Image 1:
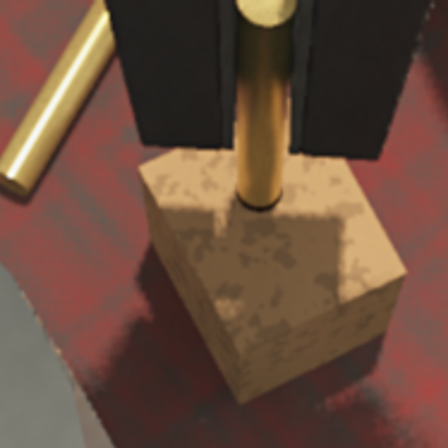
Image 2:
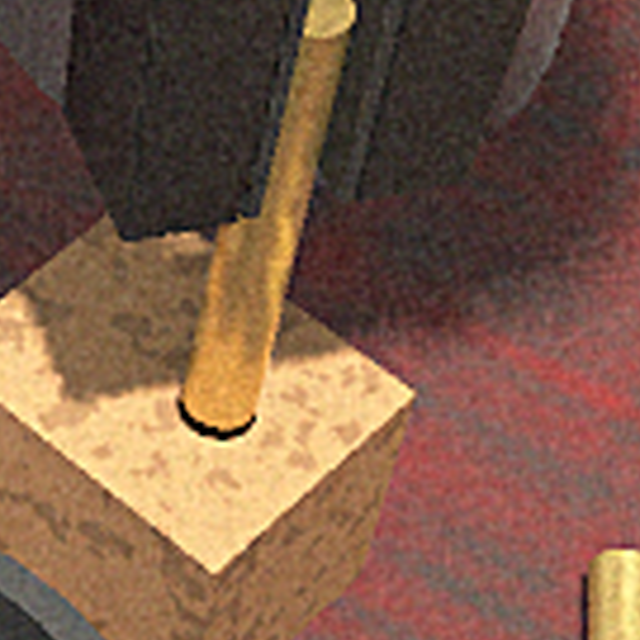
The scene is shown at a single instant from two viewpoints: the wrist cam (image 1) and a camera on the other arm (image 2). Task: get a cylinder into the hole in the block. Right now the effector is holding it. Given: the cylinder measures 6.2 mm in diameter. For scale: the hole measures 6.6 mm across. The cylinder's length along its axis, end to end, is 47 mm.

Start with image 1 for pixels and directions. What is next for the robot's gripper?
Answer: It's lined up and straight, so guide it straight in.
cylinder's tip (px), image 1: (259, 184)
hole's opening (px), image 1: (259, 190)
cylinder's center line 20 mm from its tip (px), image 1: (262, 117)
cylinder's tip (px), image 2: (219, 397)
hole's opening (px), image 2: (216, 407)
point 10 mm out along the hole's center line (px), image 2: (234, 333)
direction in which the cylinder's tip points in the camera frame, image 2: [-0.01, 0.71, 0.70]
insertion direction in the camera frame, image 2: [-0.02, 0.72, 0.70]
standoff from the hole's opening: 1.6 mm
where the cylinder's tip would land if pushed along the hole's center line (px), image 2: (217, 409)
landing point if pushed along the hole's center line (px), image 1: (259, 189)
